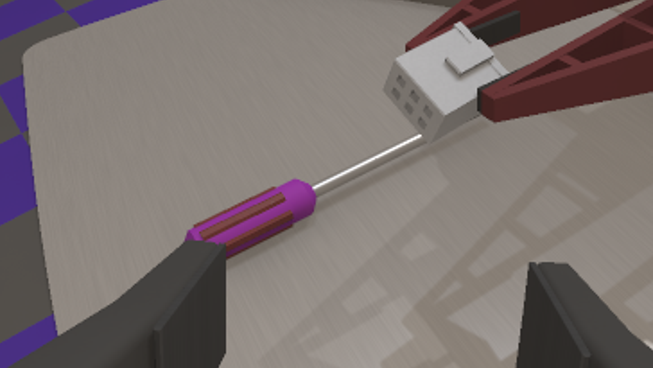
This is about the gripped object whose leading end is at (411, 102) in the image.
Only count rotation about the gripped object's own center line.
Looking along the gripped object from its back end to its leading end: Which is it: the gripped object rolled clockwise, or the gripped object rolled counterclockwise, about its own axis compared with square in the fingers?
Counterclockwise
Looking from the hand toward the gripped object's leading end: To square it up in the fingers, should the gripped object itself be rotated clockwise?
Yes
